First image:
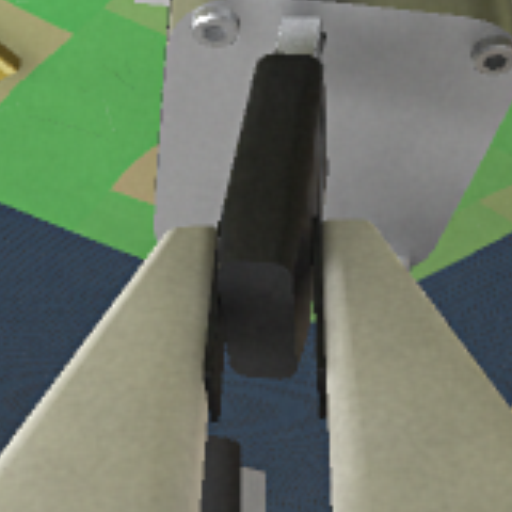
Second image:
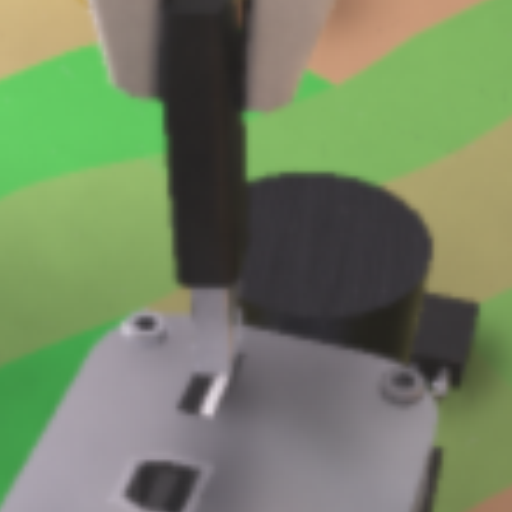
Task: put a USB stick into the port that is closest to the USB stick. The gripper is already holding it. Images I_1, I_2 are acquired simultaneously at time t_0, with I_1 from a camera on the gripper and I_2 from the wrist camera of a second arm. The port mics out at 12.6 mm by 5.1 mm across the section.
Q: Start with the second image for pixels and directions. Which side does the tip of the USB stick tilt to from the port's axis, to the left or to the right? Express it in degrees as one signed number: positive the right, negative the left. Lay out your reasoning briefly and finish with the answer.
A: Tip at x=219, y=354
30 mm back along its center line: x=205, y=108
If it were straight, that would be at x=218, y=142
The difference has a component of 13.0 px to the left
At about 9.07 px/mm, that's 13.0 / 9.07 = 1.4 mm
Its rear end leans asin(1.4 / 30) = 3° that way, so its tip points to the right
Answer: 3
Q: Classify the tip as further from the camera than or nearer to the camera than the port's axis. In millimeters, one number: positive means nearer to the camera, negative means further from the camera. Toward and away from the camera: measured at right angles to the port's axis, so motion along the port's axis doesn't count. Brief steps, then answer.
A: The second image: tip at x=219, y=354, port at x=211, y=381
The first image: tip at x=303, y=59, port at x=298, y=64
Let g be the gap along the axis, d the offset away from the second image's camera, and s the offset to the right in the second image
s ≈ 1.1 mm
In the second image it looks 3.4 mm out along the axis: 0.74 g + 0.67 d = 3.4
In the first image it looks -0.5 mm out along the axis: 0.77 g - 0.63 d - 0.11 s = -0.5
Solving: g = 1.9 mm, d = 3.0 mm
Answer: -3.0
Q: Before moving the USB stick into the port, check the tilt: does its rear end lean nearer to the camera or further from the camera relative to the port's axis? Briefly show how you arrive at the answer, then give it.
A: If it were straight, the USB stick would be seen about 49° from end-on
It's seen about 66° from end-on
Its rear end leans 66 - 49 = 17° further from the camera, so its tip points nearer to the camera
Answer: further
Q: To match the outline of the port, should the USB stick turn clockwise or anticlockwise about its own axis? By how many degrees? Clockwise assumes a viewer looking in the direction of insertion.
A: clockwise, 11°
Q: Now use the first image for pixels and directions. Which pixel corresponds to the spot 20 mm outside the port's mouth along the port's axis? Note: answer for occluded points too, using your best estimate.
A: x=298, y=203
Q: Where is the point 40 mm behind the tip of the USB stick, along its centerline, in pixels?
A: x=261, y=311
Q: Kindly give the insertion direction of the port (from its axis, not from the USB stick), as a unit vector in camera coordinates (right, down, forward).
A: [0.01, -0.77, 0.64]
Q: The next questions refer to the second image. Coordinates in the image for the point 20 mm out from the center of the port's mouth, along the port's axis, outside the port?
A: x=209, y=250
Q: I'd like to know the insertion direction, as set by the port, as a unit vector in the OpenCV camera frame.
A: [-0.06, 0.63, 0.78]
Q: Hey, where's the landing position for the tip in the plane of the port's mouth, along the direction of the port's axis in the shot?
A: x=219, y=365
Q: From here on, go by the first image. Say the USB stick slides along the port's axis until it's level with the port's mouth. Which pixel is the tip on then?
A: x=303, y=47
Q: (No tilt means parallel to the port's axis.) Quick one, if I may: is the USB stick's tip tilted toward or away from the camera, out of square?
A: Away
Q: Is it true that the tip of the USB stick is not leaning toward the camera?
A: Yes
